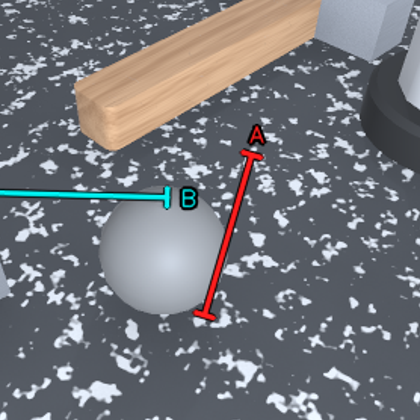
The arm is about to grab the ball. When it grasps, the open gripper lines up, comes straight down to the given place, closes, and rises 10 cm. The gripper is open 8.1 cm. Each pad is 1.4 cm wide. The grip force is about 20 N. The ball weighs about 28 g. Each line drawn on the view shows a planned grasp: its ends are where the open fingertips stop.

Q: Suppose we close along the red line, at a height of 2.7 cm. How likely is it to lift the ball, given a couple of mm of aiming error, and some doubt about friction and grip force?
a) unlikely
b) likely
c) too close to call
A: a
